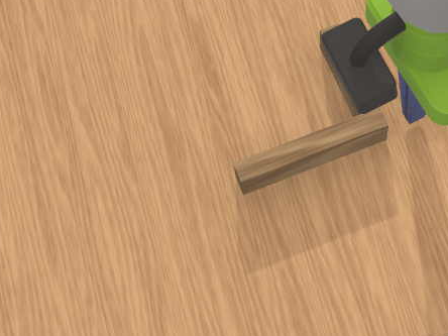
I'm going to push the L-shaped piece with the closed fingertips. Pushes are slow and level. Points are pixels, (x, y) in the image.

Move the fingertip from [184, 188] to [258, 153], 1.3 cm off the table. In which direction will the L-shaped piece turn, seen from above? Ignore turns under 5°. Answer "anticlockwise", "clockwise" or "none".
none

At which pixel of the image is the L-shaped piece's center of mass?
[326, 120]

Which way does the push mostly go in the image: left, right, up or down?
right
